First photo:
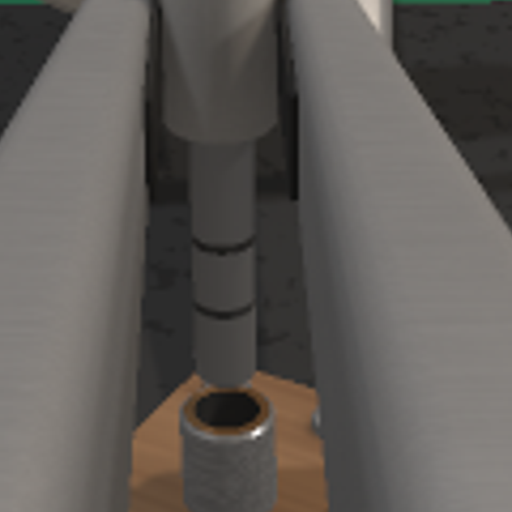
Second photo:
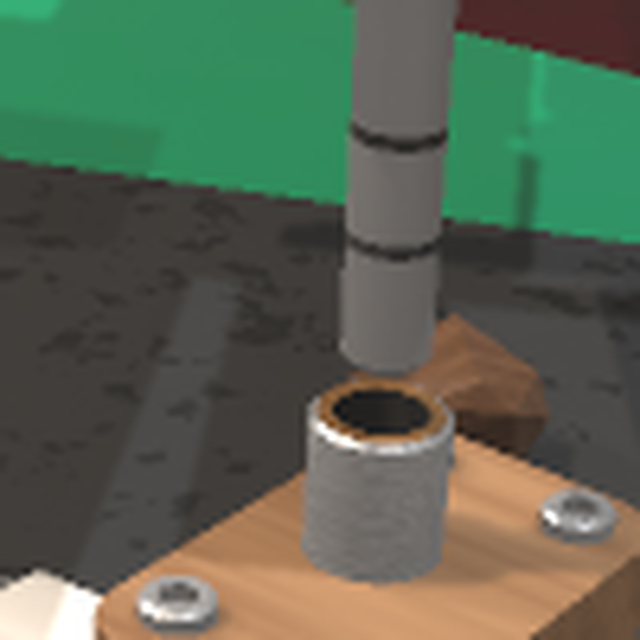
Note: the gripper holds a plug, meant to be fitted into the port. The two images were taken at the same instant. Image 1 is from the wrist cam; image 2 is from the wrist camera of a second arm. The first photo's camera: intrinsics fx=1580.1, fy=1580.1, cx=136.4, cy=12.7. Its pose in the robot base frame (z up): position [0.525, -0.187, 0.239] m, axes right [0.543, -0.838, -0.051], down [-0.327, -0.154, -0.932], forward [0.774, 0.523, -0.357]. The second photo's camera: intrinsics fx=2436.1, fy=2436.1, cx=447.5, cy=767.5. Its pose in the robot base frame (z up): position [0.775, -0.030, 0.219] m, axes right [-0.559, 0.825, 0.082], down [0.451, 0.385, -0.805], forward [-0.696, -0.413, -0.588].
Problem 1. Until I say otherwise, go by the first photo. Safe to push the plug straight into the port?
Yes. It's lined up and straight, so slide it straight in.
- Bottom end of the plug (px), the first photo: (225, 376)
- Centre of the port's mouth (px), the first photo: (226, 409)
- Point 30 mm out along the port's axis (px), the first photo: (217, 156)
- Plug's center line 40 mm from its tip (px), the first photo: (218, 25)
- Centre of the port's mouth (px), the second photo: (382, 412)
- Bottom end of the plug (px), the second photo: (385, 362)
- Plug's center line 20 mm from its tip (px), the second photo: (401, 81)
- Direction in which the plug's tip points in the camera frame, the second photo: [-0.07, 0.81, 0.59]
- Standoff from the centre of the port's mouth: 4.0 mm
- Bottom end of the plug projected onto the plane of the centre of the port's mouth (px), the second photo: (381, 413)
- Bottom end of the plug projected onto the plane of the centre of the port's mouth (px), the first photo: (226, 408)
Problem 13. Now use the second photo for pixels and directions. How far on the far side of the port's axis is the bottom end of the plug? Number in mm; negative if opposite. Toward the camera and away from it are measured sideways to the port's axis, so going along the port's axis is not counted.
-0.2
